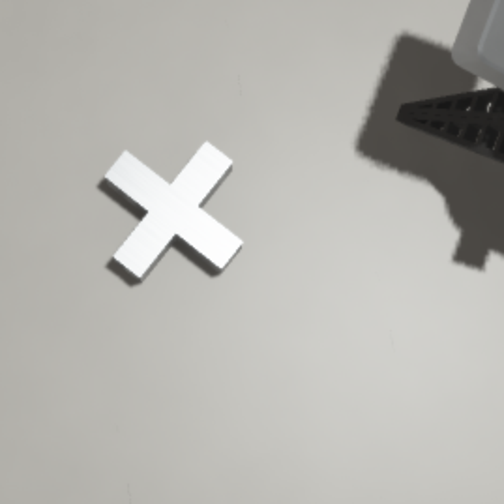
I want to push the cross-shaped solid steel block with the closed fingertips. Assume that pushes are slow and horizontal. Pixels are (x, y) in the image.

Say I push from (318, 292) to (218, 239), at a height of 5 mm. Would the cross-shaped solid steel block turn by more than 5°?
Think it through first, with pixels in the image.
In the image, it goes mostly left.
The center of mass is at (173, 213).
The push's line passes through the center of mass.
Pushing left, through the center of mass, slides it with almost no turn.
Answer: No
